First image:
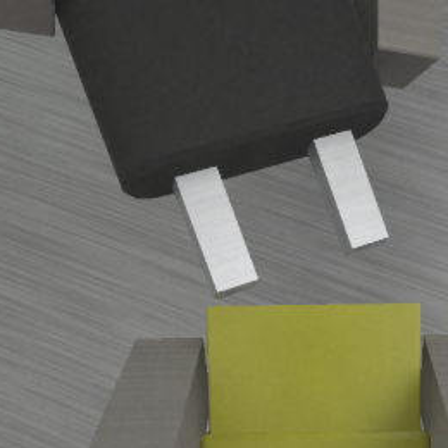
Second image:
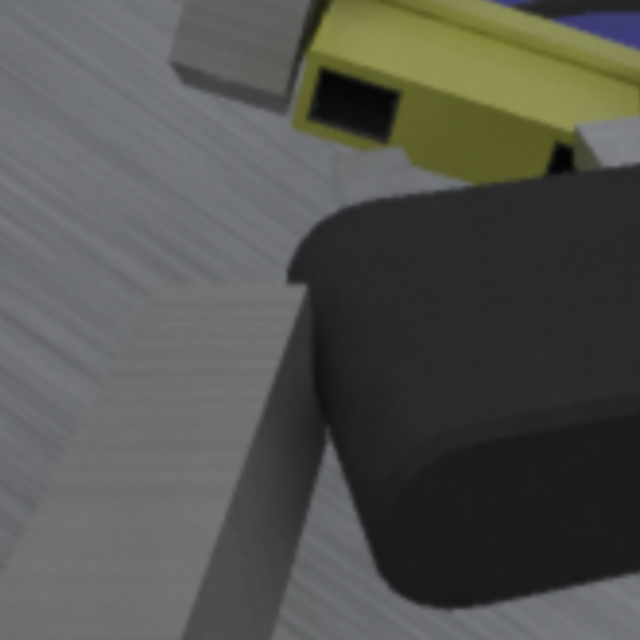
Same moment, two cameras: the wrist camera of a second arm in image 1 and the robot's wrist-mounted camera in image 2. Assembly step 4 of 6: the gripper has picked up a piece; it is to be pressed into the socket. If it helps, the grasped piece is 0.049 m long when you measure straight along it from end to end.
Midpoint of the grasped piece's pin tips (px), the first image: (303, 269)
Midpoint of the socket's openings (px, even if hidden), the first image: (312, 306)
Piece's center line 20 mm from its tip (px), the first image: (257, 143)
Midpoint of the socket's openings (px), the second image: (471, 142)
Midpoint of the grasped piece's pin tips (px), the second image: (488, 153)
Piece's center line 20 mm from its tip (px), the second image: (557, 268)
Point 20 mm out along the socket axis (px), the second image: (459, 230)
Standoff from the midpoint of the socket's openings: 5.4 mm
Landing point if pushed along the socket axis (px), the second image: (490, 131)
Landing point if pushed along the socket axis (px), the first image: (304, 305)
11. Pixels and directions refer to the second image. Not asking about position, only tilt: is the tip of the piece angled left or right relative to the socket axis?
Left
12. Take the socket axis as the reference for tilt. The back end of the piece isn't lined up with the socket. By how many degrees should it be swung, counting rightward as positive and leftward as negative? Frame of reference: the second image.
-19°
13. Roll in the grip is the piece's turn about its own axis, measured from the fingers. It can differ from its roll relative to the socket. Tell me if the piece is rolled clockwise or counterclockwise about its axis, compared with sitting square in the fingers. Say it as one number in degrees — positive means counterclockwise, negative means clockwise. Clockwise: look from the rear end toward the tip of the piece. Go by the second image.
-3
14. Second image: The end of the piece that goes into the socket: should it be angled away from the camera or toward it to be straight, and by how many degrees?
Away from the camera, 5°
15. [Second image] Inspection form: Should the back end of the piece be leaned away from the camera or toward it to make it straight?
The back end should be leaned 5° toward the camera.
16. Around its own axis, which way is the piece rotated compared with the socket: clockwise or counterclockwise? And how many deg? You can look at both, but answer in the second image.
18° counterclockwise
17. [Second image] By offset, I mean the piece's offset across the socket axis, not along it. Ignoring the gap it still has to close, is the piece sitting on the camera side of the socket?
Yes
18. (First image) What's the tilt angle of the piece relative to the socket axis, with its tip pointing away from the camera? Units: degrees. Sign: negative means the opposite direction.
-1
